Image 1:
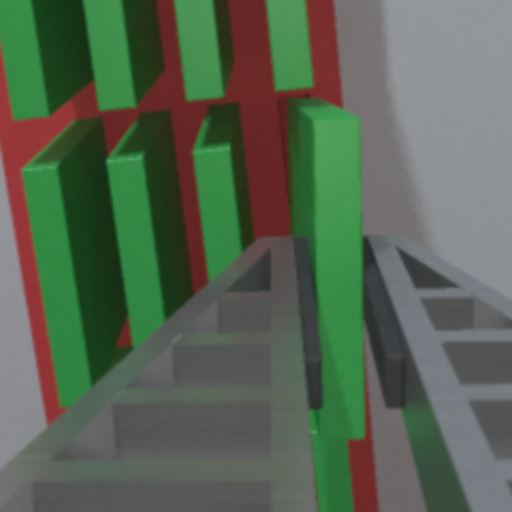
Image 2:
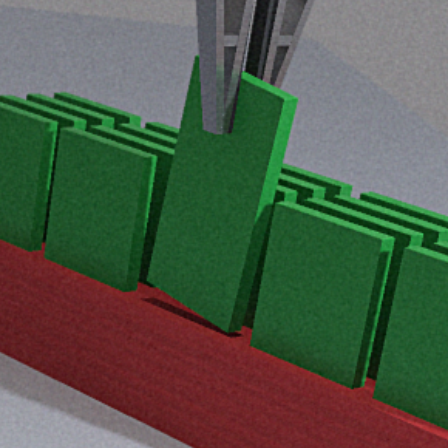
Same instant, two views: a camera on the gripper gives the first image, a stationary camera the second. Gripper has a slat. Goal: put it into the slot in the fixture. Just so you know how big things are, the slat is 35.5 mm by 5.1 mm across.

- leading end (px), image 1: (304, 202)
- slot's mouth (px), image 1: (303, 197)
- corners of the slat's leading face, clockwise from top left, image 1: (286, 98), (317, 97), (321, 304), (291, 304)
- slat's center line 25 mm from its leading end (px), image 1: (314, 224)
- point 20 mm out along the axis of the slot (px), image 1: (307, 228)
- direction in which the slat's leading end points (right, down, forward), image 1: [0.05, -0.14, 0.99]
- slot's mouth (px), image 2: (191, 317)
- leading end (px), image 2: (192, 305)
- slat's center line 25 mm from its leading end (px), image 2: (211, 222)
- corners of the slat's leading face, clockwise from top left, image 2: (146, 281), (159, 279), (240, 331), (227, 333)
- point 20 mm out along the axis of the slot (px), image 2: (202, 248)
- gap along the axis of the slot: 3.4 mm
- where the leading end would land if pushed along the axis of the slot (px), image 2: (190, 316)
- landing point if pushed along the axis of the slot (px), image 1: (303, 197)
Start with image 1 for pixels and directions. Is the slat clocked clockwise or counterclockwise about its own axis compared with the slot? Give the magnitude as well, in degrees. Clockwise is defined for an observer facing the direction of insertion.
5° clockwise
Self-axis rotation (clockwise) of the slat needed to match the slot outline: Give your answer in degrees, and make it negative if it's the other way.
-5
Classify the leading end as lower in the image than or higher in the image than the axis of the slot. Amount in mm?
0.1 mm lower
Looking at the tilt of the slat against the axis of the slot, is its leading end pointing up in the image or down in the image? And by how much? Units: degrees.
7° down
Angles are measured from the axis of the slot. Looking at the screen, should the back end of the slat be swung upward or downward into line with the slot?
downward
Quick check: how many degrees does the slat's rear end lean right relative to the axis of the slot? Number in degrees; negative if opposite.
1
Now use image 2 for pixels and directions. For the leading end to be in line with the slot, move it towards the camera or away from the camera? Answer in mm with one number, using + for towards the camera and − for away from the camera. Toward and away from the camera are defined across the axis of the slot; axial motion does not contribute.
0.0
